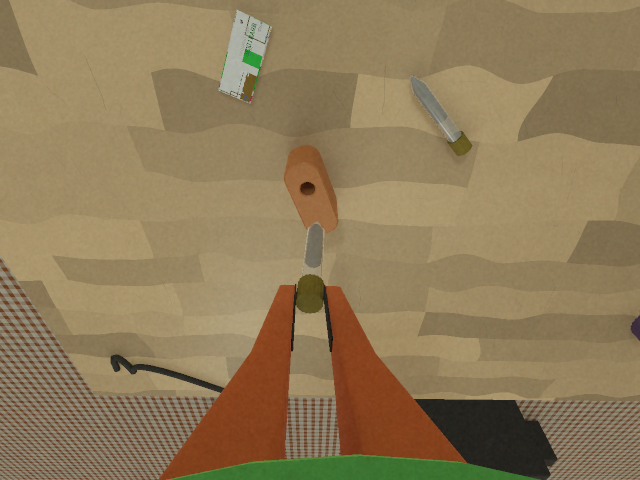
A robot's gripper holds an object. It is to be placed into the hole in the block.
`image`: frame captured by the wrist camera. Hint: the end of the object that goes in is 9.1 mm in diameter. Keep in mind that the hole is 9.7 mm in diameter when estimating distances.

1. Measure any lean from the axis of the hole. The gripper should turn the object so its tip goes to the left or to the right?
So the tip goes to the left.
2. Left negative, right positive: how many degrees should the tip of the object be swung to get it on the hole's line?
-2°
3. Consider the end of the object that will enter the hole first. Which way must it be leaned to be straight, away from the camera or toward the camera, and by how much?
Toward the camera, 2°
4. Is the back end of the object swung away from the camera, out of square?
No
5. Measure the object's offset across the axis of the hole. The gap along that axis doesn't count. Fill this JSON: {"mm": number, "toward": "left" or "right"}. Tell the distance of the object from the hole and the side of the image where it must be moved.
{"mm": 6.3, "toward": "left"}
